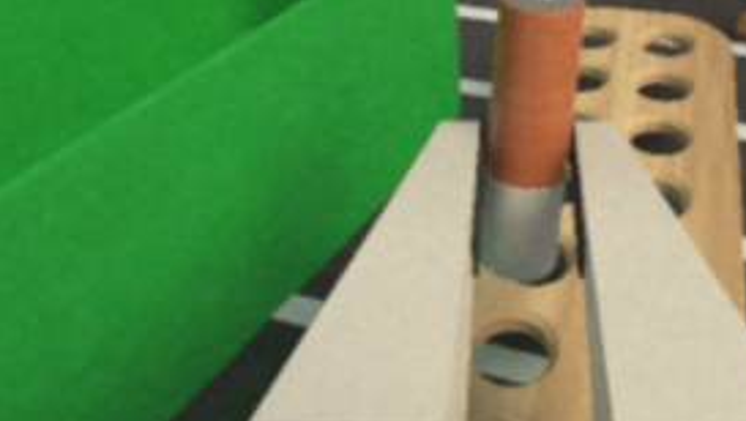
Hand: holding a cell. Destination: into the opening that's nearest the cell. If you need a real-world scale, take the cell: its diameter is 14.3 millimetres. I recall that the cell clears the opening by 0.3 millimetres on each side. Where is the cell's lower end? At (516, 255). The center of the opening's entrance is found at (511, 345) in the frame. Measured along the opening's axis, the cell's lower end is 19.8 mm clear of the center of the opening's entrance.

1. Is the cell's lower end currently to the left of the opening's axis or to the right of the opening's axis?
right
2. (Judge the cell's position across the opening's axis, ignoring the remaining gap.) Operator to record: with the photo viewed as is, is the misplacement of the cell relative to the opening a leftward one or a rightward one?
Rightward
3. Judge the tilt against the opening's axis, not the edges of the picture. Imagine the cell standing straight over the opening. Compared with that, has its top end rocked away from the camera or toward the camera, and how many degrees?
Away from the camera, 6 degrees.
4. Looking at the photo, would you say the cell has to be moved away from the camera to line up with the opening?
No
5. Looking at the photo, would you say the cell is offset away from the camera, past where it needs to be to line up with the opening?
Yes
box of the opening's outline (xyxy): [471, 312, 551, 380]
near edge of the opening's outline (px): (511, 380)
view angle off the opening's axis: 41°
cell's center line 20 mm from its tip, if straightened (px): (515, 163)
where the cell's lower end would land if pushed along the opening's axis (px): (517, 338)
